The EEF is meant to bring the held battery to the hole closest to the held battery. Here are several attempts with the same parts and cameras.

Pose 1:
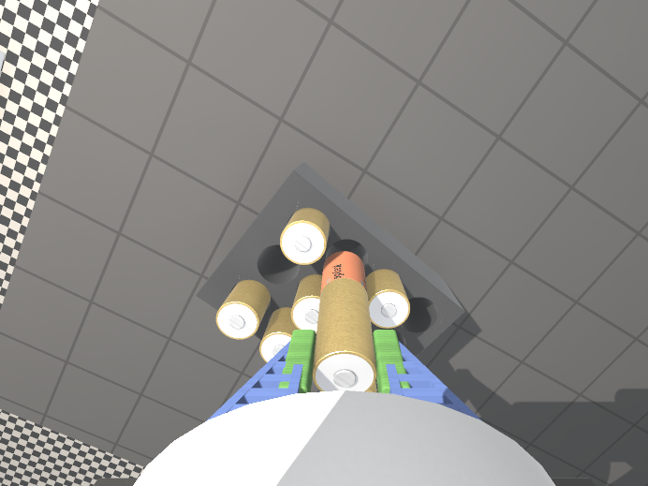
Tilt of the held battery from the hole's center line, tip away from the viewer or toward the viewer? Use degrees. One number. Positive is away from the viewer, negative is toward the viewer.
-7
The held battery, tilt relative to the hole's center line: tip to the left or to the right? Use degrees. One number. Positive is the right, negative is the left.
0
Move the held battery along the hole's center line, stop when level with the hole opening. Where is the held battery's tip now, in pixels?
(343, 263)

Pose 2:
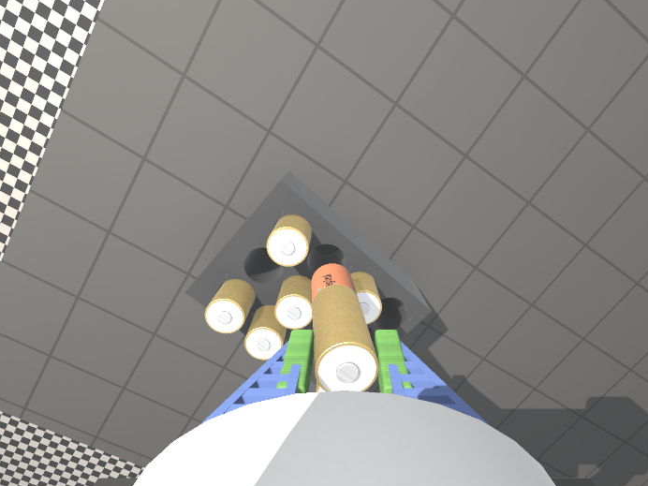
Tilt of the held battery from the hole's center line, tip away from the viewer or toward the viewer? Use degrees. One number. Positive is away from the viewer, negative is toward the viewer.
0
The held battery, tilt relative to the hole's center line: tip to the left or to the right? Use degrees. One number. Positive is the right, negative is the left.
-4
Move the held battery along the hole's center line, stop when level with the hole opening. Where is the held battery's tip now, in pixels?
(331, 264)

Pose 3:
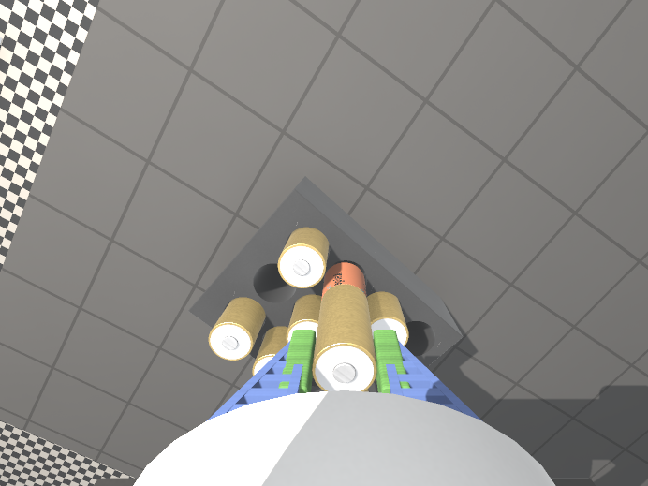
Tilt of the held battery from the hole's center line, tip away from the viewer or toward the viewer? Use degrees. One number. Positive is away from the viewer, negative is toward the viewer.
0
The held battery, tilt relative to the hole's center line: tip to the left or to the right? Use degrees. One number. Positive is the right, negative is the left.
0
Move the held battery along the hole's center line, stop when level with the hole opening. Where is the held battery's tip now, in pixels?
(344, 281)

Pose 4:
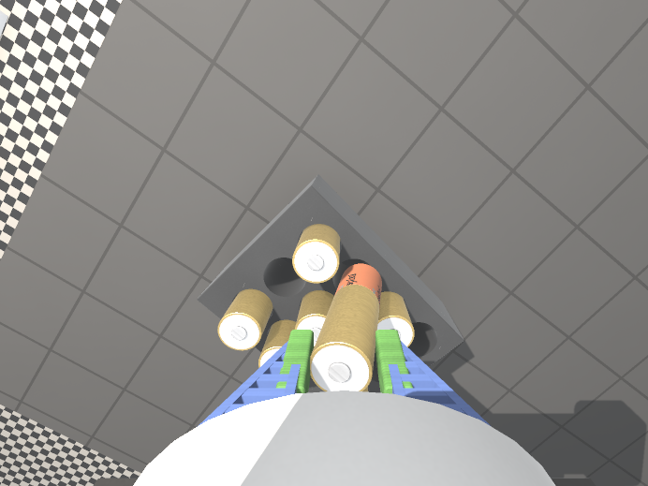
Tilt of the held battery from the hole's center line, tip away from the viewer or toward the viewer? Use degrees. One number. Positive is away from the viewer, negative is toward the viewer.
+1
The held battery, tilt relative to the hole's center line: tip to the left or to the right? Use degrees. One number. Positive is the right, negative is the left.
+8
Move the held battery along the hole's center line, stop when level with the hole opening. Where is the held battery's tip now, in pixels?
(361, 278)

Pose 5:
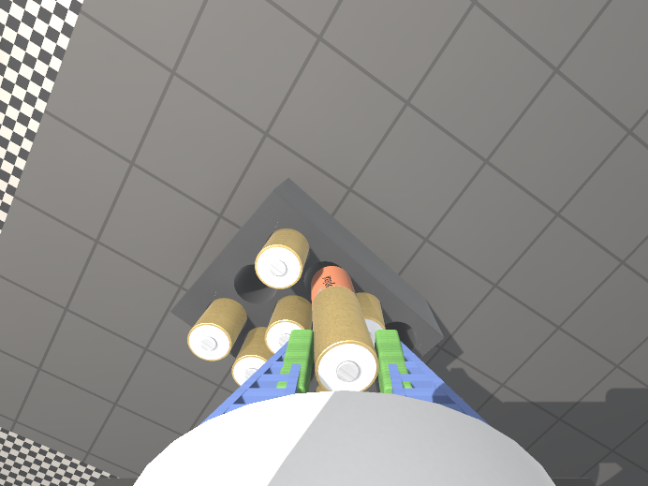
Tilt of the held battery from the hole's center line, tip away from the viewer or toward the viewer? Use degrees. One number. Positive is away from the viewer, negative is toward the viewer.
+3
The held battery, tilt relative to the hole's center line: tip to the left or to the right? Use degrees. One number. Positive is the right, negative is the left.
-6
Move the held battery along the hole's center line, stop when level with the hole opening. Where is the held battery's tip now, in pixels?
(331, 283)

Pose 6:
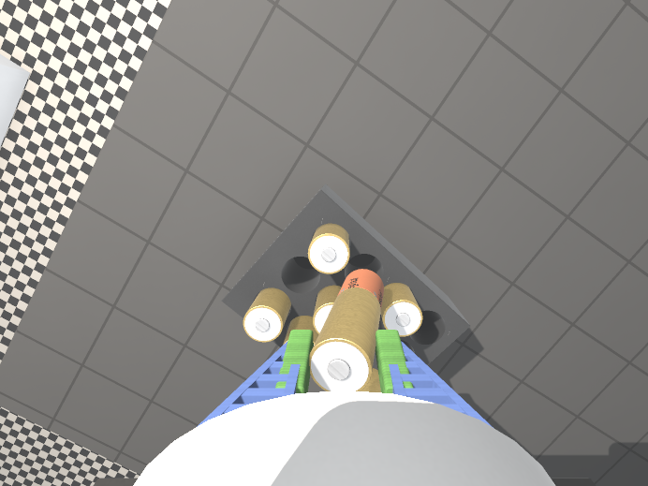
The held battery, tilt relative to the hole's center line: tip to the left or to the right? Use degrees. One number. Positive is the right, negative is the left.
+10
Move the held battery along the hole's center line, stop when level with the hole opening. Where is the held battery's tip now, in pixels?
(361, 274)

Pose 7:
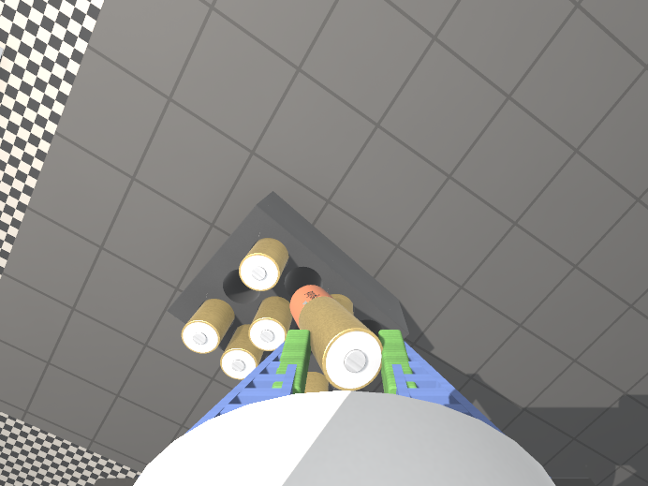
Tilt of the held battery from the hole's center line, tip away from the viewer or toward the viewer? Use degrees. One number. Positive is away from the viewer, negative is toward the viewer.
+17
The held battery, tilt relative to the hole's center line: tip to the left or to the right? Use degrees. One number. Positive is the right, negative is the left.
-14
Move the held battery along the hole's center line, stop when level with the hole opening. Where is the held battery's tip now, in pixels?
(314, 283)

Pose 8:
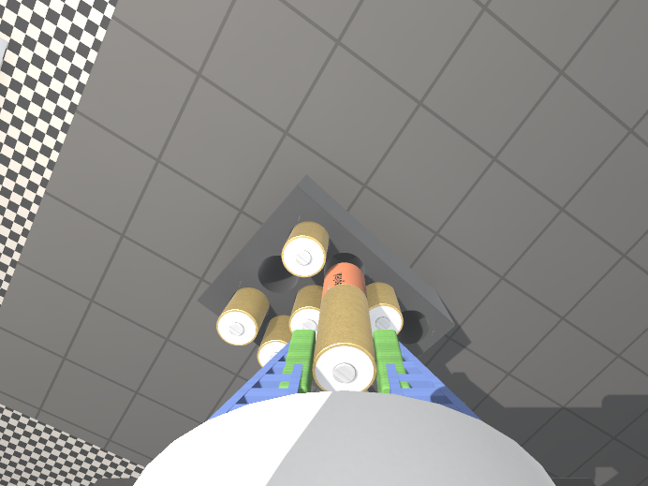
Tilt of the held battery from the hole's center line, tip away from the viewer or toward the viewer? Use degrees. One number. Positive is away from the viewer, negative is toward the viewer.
0
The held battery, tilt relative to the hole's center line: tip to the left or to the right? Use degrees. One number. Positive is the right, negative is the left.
0
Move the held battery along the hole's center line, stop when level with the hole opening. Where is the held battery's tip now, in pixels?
(344, 271)
